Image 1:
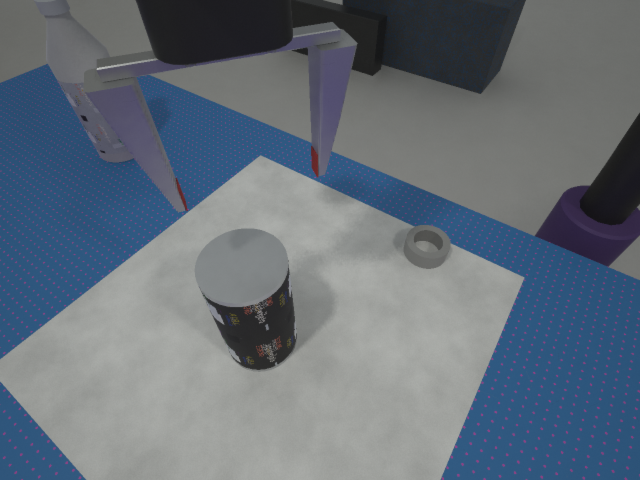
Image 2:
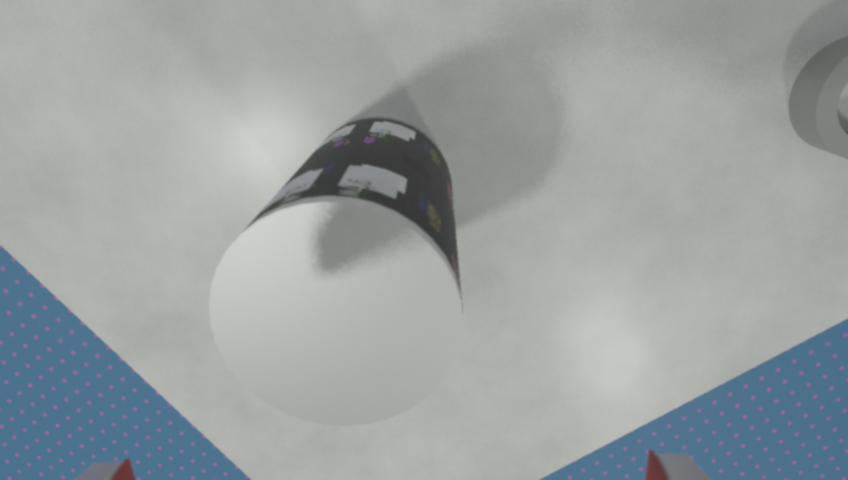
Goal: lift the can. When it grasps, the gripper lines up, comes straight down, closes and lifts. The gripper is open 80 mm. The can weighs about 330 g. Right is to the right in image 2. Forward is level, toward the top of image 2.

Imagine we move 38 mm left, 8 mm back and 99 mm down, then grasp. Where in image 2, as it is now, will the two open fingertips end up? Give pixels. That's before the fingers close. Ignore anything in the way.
[175, 267] and [419, 260]

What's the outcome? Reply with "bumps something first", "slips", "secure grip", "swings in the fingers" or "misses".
bumps something first
